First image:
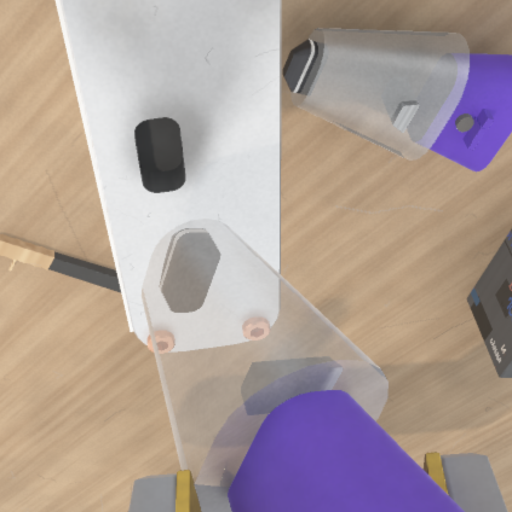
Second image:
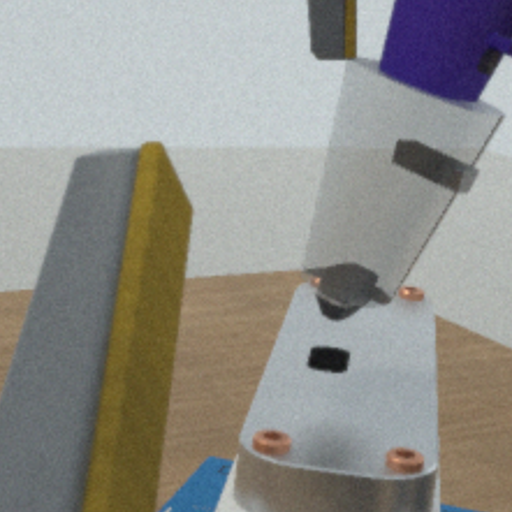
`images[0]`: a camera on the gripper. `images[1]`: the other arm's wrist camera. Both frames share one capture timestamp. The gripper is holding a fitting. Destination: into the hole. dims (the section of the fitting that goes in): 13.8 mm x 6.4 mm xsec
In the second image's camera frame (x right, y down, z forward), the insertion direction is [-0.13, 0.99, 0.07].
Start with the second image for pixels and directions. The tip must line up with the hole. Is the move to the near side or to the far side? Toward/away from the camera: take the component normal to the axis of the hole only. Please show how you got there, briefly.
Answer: The second image: tip at [335, 315], hole at [328, 359]
The first image: tip at [176, 248], hole at [160, 156]
Let g be the gap along the axis, d the offset away from the second image's camera, and s the offset to the right in the second image
s ≈ 0.1 mm
In the second image it looks 7.7 mm out along the axis: 0.95 g + 0.31 d = 7.7
In the first image it looks 15.3 mm out along the axis: 0.61 g - 0.79 d - 0.03 s = 15.3
Solving: g = 11.5 mm, d = -10.5 mm
So: far side
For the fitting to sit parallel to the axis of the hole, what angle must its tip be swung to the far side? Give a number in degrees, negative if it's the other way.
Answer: 0
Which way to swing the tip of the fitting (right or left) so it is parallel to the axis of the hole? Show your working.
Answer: Tip at [335, 315]
50 mm back along its center line: [438, 62]
If it were straight, that would be at [369, 44]
The difference has a component of 70.0 px right
At about 5.56 px/mm, that's 70.0 / 5.56 = 12.6 mm
Its rear end leans asin(12.6 / 50) = 15° that way, so its tip points left
So: right
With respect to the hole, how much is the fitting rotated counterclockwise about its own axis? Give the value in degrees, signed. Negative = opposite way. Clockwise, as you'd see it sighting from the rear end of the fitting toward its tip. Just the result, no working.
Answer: -22
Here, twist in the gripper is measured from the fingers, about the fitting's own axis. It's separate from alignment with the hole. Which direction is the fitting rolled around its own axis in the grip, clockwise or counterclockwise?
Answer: clockwise
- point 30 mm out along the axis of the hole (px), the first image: [178, 283]
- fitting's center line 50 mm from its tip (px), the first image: [301, 476]
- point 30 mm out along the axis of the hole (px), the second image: [348, 205]
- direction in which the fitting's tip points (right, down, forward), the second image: [-0.37, 0.93, 0.07]
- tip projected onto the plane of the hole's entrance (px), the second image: [327, 376]
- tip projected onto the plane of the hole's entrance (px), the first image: [170, 204]
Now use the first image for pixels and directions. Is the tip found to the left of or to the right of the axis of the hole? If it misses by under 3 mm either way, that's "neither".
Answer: neither
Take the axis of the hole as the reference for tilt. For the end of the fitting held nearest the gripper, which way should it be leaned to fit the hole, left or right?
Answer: left
